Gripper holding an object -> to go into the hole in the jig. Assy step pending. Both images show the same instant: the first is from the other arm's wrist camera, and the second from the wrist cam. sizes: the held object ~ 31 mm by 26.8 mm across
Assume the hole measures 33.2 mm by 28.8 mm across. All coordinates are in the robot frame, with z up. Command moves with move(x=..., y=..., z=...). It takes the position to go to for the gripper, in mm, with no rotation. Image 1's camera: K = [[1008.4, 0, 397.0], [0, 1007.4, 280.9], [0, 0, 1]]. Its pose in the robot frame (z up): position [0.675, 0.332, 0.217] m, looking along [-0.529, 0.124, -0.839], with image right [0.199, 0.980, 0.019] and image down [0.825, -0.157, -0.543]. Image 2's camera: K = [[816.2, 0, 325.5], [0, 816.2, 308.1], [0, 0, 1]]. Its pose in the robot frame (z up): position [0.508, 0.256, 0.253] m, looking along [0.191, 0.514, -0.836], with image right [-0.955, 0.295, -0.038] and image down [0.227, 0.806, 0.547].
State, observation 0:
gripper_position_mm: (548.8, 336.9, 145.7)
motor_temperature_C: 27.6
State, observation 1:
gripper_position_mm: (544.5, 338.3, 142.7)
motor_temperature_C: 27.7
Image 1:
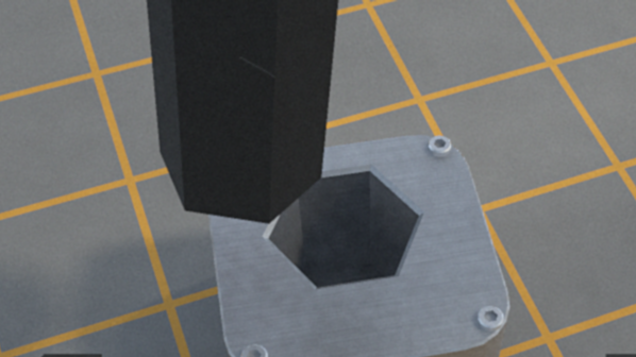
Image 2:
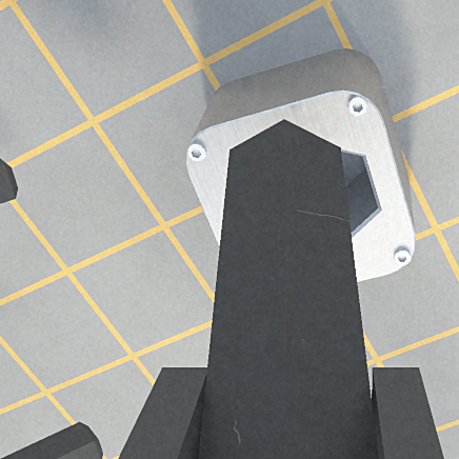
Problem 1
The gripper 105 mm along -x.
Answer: move(x=439.5, y=338.3, z=142.7)
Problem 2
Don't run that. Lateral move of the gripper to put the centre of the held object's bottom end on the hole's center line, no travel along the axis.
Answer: move(x=542.4, y=357.9, z=142.7)
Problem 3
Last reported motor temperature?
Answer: 27.7 C
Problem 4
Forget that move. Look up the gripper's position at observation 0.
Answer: (548.8, 336.9, 145.7)
